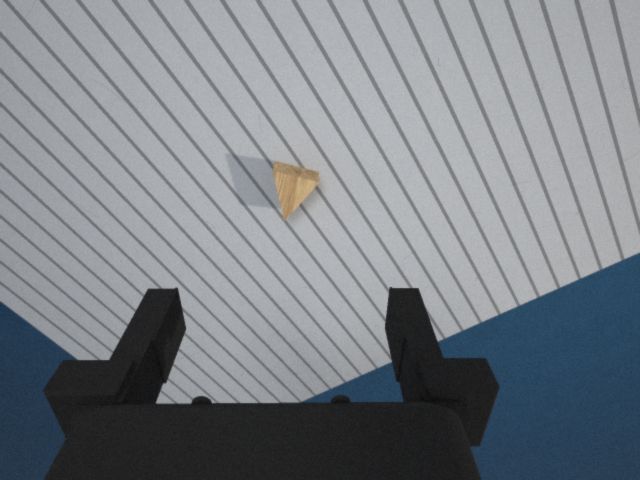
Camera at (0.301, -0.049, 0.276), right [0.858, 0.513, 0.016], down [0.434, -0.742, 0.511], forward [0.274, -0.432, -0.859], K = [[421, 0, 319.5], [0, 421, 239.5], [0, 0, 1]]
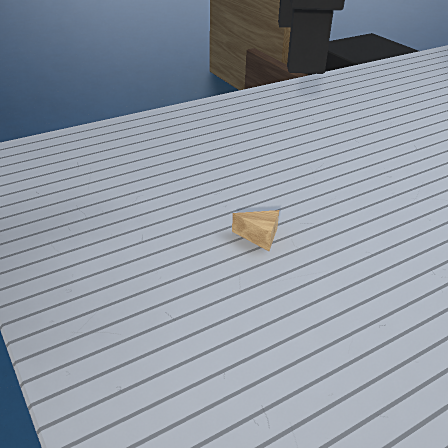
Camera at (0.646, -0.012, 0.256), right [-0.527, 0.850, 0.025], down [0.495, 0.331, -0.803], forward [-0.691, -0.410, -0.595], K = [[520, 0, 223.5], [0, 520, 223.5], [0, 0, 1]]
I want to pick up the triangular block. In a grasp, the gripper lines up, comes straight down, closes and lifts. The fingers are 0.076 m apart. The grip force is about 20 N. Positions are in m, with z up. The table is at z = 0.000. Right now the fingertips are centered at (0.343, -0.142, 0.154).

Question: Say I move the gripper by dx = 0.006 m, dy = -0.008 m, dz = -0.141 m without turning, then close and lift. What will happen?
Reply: It's held firmly, and lifts cleanly.

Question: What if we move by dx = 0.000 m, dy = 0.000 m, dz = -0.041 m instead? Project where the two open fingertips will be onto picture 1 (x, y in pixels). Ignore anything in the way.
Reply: (206, 250) and (373, 250)

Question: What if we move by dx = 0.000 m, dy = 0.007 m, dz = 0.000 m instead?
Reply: (189, 295) and (397, 295)
